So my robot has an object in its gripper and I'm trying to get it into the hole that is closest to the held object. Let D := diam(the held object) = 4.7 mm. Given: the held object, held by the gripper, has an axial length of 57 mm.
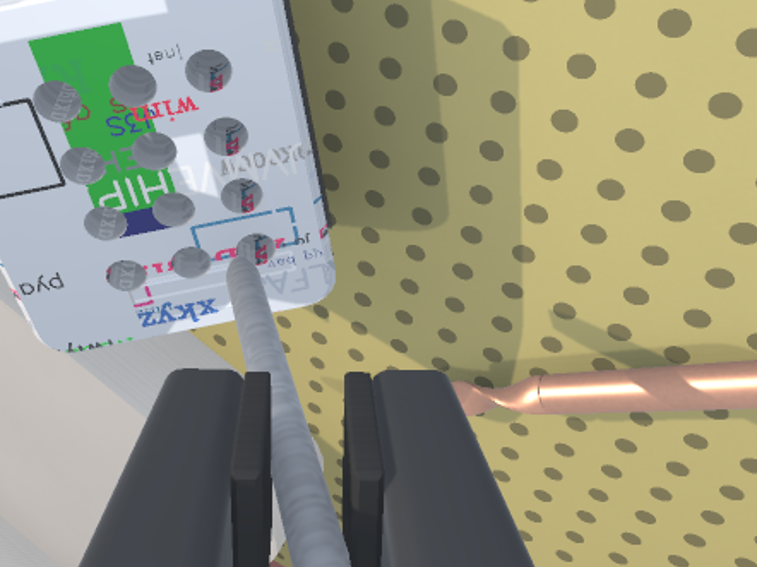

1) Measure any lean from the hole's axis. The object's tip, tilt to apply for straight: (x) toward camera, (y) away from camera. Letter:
x
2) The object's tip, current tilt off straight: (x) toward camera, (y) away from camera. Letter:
y
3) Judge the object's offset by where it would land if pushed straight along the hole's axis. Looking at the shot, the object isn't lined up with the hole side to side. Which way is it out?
Left
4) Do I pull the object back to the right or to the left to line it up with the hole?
right
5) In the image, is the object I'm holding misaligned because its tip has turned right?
No
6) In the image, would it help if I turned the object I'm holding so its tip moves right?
Yes
